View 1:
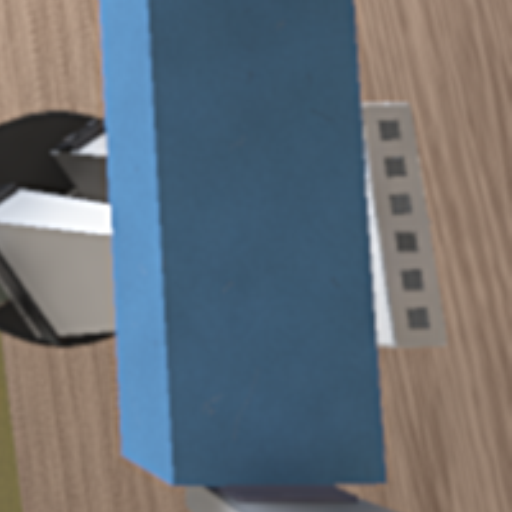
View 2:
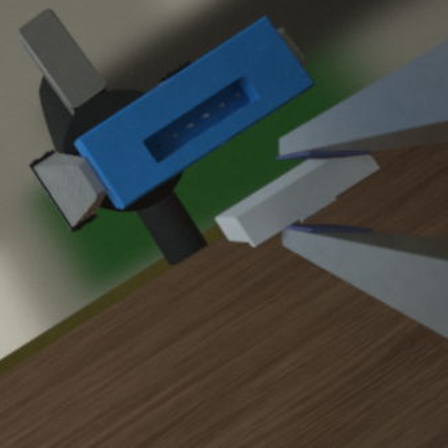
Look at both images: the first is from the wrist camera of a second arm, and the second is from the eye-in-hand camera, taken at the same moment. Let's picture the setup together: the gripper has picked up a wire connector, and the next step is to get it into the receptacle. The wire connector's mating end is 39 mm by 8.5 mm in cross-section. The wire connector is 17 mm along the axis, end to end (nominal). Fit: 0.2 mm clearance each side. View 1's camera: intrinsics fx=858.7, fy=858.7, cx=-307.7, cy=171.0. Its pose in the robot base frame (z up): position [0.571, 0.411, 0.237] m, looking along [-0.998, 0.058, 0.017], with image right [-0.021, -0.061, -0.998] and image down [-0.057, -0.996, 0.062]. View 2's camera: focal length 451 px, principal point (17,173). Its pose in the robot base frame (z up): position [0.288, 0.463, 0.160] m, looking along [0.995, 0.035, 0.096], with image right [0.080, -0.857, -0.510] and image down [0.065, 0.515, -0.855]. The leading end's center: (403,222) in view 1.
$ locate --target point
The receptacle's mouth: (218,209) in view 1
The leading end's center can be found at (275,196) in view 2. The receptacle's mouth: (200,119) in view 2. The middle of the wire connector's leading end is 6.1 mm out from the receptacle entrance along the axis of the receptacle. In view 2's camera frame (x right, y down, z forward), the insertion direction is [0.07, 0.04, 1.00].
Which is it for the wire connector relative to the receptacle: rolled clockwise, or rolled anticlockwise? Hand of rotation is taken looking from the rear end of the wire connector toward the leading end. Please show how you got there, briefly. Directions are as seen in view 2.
Across its leading end, its midline runs from (267,184) to (283,208)
Matched to the receptacle, that would run from (266,185) to (283,208)
So it's rolled about 2° clockwise
Answer: Clockwise
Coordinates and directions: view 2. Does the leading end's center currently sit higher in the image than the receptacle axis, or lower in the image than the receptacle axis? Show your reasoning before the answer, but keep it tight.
Leading end at (275,196), receptacle at (200,119)
Gap along the axis ≈ 6.1 mm
Pushed straight in, it lands at (265,196)
Its miss has a component of 88.0 px toward the bottom of the picture
Scale that way ≈ 3.1 px/mm
Offset = 88.0 / 3.1 = 28.4 mm
Answer: Lower
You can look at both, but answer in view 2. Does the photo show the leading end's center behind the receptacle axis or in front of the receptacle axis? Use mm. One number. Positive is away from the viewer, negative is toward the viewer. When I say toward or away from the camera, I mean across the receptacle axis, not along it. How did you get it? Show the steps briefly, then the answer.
View 2: leading end at (275,196), receptacle at (200,119)
View 1: leading end at (403,222), receptacle at (218,209)
Let g be the gap along the axis, d the offset away from view 2's camera, and s the offset downward in view 2
s ≈ 28.4 mm
In view 2 it looks 8.6 mm out along the axis: 0.35 g + 0.91 d - 0.24 s = 8.6
In view 1 it looks -25.0 mm out along the axis: 0.48 g - 0.33 d - 0.81 s = -25.0
Solving: g = 5.9 mm, d = 14.7 mm
Answer: 14.7
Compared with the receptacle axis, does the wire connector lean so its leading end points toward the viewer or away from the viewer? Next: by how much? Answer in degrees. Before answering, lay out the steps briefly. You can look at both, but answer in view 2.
Leading end at (275,196)
10 mm back along its center line: (294,194)
If it were straight, that would be at (292,196)
The difference has a component of 1.9 px away from the viewer
At about 3.62 px/mm, that's 1.9 / 3.62 = 0.5 mm
Its rear end leans asin(0.5 / 10) = 3° that way, so its leading end points toward the viewer
Answer: Toward, 3°
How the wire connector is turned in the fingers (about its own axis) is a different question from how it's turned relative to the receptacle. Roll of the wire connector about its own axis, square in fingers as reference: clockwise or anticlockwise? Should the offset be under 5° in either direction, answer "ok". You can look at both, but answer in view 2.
Anticlockwise
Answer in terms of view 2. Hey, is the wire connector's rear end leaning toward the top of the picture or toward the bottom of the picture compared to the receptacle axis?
Up
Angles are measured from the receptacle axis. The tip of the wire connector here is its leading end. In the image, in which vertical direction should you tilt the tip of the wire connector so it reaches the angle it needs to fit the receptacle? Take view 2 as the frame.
Up
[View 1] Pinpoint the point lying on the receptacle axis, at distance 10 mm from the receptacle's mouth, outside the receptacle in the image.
(184,209)
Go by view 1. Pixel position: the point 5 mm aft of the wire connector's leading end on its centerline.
(379,224)
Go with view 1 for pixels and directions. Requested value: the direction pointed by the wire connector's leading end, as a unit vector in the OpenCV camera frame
[-0.01, -0.13, -0.99]
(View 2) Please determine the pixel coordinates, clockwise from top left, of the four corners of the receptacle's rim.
(141,141), (244,74), (260,97), (157,163)
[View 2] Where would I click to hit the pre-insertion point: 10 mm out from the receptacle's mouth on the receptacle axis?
(212,113)
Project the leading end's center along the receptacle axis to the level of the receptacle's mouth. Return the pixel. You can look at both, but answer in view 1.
(434,223)
